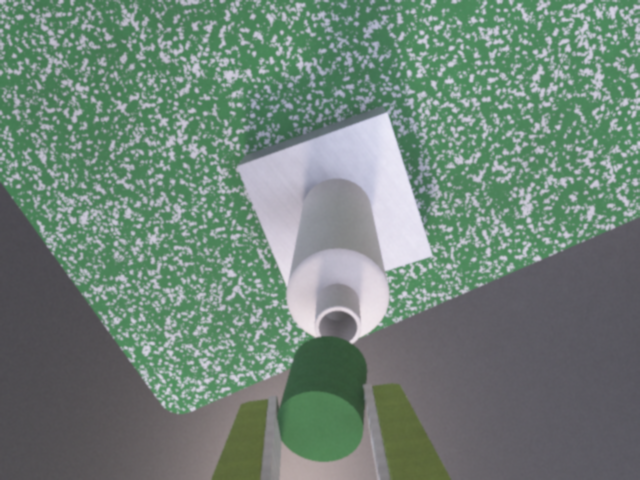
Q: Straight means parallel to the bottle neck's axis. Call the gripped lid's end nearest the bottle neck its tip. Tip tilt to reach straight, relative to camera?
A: 2° away from the camera.

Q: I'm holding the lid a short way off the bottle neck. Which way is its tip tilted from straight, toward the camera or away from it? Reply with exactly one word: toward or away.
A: toward

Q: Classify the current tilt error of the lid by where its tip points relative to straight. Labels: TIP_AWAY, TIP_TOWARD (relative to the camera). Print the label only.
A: TIP_TOWARD

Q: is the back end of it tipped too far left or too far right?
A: left

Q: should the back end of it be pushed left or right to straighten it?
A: right

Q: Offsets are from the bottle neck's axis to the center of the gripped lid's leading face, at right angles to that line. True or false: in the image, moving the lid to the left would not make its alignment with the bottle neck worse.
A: False

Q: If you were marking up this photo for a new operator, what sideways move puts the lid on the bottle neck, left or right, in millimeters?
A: Right, 2 mm

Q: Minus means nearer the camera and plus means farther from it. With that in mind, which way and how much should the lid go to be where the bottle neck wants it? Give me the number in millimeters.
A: +2 mm

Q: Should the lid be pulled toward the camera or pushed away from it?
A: pushed
